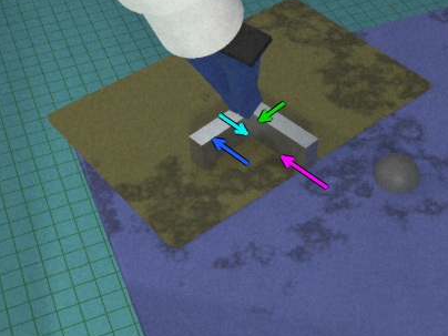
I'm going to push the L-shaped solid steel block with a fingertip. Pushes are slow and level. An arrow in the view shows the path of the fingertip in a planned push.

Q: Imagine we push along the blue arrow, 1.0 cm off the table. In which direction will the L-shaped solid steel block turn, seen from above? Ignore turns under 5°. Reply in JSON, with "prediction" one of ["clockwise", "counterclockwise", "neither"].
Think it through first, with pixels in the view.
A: The push goes from (247, 163) to (214, 139).
In the view, it goes mostly left.
The center of mass is at (253, 134). Projected to the push's height, it's at (253, 139).
The push's line passes below the center of mass.
Pushing left, below the center of mass, turns it clockwise.
Answer: {"prediction": "clockwise"}
